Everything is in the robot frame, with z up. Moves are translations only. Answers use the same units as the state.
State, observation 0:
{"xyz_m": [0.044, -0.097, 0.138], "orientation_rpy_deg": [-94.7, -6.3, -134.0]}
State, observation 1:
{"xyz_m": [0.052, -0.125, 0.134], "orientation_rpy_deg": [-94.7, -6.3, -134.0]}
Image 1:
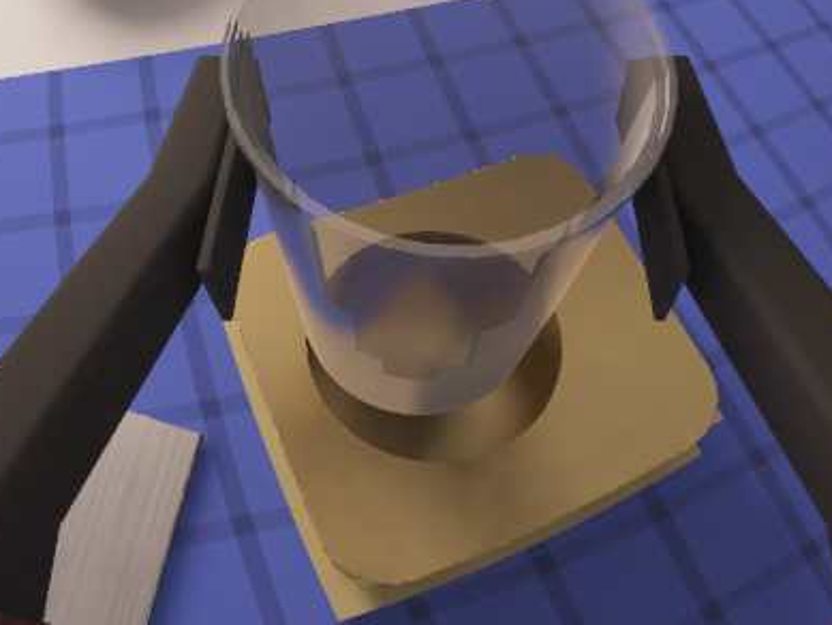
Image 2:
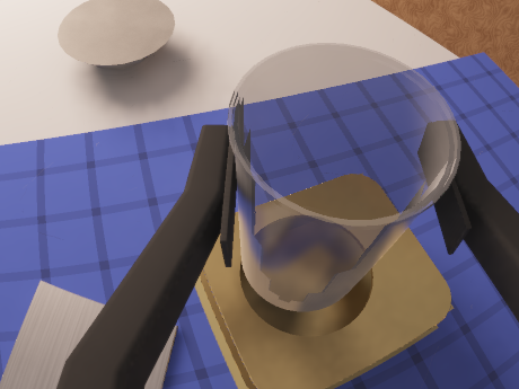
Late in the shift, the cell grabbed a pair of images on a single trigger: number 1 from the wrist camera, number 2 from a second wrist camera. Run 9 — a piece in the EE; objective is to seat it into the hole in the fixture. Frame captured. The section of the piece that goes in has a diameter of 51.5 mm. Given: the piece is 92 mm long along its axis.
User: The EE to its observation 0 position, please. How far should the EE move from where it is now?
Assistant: [-0.008, 0.028, 0.004]
